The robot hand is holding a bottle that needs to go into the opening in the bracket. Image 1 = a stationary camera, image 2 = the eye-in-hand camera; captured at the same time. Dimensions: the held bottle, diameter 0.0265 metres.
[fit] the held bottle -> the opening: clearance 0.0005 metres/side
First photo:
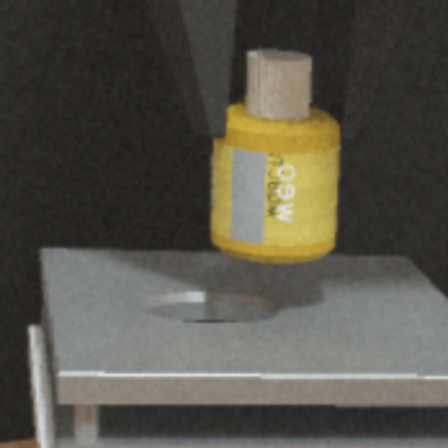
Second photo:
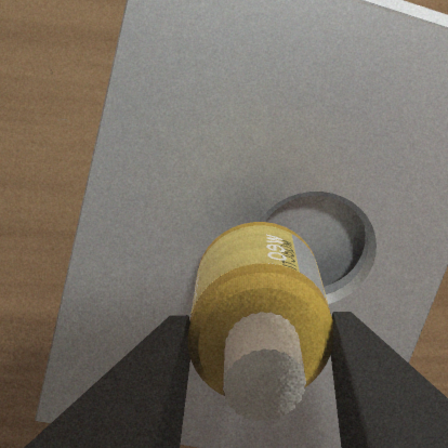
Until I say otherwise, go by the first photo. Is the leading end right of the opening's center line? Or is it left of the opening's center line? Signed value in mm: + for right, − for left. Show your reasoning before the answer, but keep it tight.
Leading end at (272, 249), opening at (211, 307)
Gap along the axis ≈ 12.2 mm
Pushed straight in, it lands at (271, 305)
Its miss has a component of 59.5 px right
Scale that way ≈ 4.64 px/mm
Offset = 59.5 / 4.64 = 12.8 mm
Final answer: 12.8
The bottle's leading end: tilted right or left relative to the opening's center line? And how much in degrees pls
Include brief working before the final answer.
Leading end at (272, 249)
30 mm back along its center line: (277, 111)
If it were straight, that would be at (276, 109)
The difference has a component of 1.1 px right
At about 4.76 px/mm, that's 1.1 / 4.76 = 0.2 mm
Its tail end leans asin(0.2 / 30) = 0° that way
Final answer: 0 degrees
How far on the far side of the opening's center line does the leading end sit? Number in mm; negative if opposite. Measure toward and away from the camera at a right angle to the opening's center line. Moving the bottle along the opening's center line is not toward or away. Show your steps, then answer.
The first photo: leading end at (272, 249), opening at (211, 307)
The second photo: leading end at (258, 274), opening at (313, 250)
Let g be the gap along the axis, d the offset away from the first photo's camera, and s the offset to the right in the first photo
s ≈ 12.8 mm
In the first photo it looks 12.9 mm out along the axis: 0.98 g + 0.21 d = 12.9
In the second photo it looks 2.6 mm out along the axis: 0.45 g + 0.73 d - 0.5 s = 2.6
Solving: g = 12.1 mm, d = 4.9 mm
Final answer: 4.9
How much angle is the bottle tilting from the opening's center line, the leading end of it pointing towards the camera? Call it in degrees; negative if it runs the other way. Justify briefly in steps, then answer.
If it were straight, the bottle would be seen about 79° from end-on
It's seen about 76° from end-on
Its tail end leans 79 - 76 = 3° closer to the camera, so its leading end points farther from the camera
Final answer: -3
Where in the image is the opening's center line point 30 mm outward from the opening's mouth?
(214, 167)
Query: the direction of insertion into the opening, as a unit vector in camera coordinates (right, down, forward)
[-0.07, 0.94, 0.35]
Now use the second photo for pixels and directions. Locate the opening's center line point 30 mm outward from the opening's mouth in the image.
(327, 318)
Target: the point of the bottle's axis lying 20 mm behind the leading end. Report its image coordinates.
(260, 319)
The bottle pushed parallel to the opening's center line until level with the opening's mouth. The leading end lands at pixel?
(257, 250)
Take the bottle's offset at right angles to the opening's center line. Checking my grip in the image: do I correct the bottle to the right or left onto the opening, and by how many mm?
Right, 13.5 mm
